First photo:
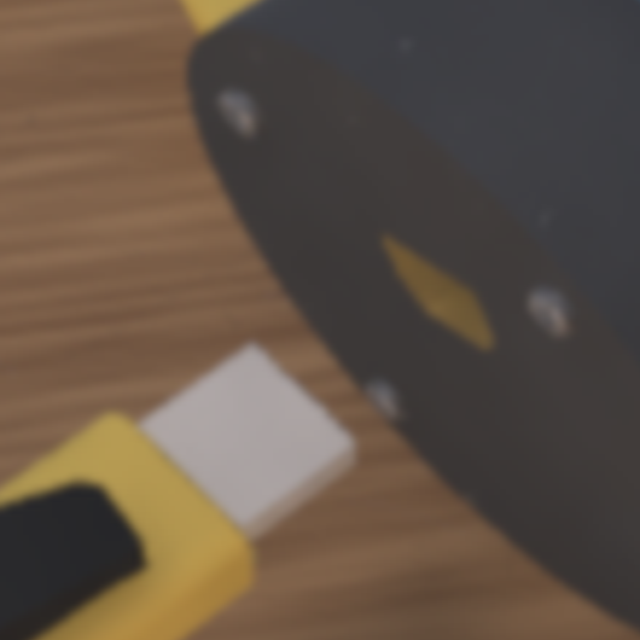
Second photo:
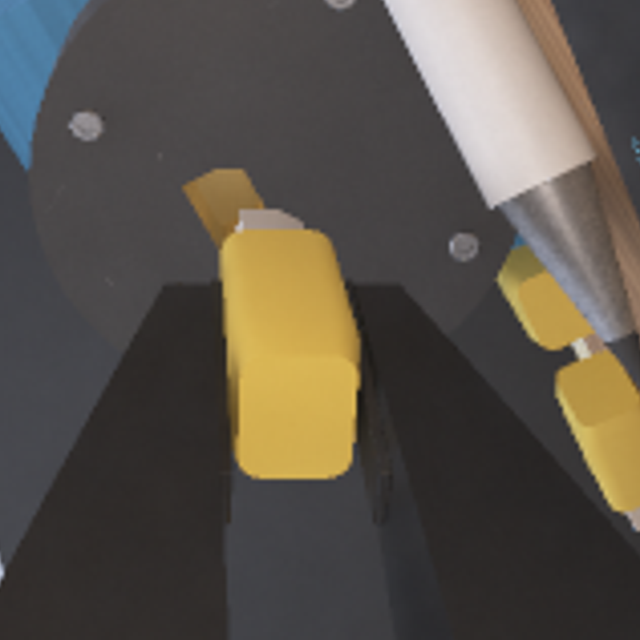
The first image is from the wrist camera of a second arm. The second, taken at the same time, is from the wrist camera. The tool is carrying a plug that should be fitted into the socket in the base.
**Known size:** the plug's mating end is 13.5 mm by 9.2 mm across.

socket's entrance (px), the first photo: [442, 297]
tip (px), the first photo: [305, 409]
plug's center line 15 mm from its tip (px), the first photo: [170, 508]
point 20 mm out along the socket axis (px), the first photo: [267, 424]
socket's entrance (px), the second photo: [230, 208]
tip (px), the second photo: [268, 251]
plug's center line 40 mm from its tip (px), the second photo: [292, 391]
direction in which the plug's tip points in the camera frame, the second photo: [-0.02, -0.41, 0.91]
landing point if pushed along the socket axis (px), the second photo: [262, 211]
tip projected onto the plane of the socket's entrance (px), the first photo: [436, 314]

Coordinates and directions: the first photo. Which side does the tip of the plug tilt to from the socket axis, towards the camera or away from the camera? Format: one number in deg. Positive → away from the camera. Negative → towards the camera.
0

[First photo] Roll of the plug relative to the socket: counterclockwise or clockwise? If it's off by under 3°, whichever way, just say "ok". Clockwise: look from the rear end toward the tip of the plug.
clockwise

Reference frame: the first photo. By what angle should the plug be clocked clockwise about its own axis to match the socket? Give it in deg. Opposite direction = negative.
-29

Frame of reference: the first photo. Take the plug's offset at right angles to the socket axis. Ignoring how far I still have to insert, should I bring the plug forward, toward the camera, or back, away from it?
I should bring it forward.

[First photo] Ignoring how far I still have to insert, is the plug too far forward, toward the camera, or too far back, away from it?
It's too far back.

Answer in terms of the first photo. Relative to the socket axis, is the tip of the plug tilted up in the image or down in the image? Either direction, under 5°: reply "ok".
ok

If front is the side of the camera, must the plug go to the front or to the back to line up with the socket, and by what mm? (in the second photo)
To the front, 1 mm.

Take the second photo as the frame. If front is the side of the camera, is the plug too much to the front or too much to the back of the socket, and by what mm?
Too much to the back, 1 mm.
